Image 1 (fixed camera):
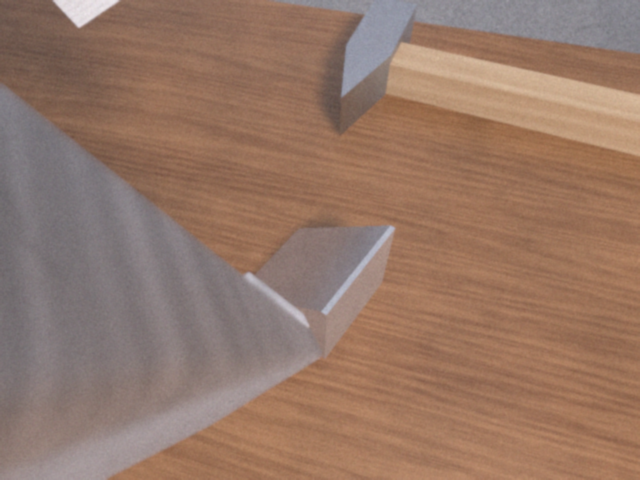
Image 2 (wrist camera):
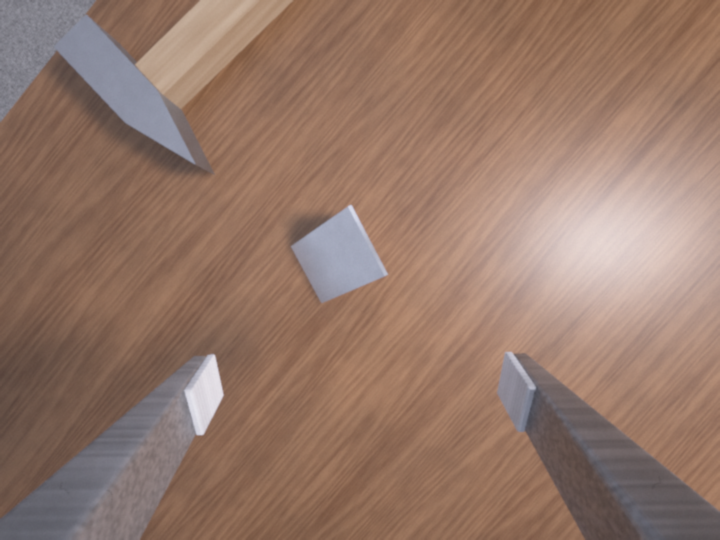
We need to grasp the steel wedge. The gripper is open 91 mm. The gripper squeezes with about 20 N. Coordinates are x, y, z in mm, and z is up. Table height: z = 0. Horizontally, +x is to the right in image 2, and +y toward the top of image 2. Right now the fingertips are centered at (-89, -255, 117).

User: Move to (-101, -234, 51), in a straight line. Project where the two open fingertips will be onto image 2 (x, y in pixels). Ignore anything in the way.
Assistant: (249, 289) and (424, 287)

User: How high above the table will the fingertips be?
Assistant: 51 mm

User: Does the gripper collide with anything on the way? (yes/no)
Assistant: no

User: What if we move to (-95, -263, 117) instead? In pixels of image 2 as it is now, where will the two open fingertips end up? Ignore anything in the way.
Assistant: (199, 397) and (479, 394)

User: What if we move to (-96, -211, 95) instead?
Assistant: (221, 240) and (458, 238)

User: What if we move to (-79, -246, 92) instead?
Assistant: (268, 329) and (497, 327)

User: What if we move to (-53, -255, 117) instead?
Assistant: (330, 374) and (611, 372)
